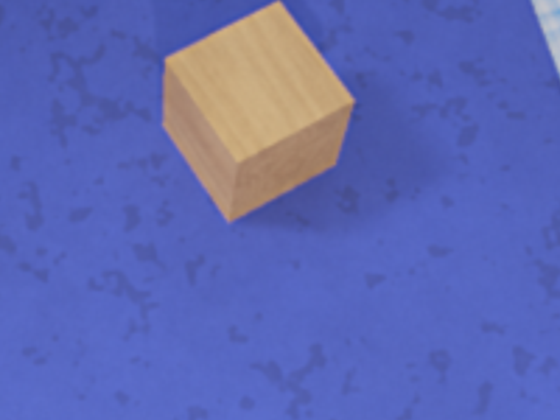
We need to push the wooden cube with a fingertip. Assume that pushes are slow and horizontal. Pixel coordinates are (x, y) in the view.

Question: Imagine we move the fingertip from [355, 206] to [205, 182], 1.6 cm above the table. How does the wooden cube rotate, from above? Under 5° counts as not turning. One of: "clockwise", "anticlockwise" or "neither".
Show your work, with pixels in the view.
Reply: In the view, it goes mostly left.
The center of mass is at [253, 113]. Projected to the push's height, it's at [254, 107].
The push's line passes below the center of mass.
Pushing left, below the center of mass, turns it clockwise.
Answer: clockwise
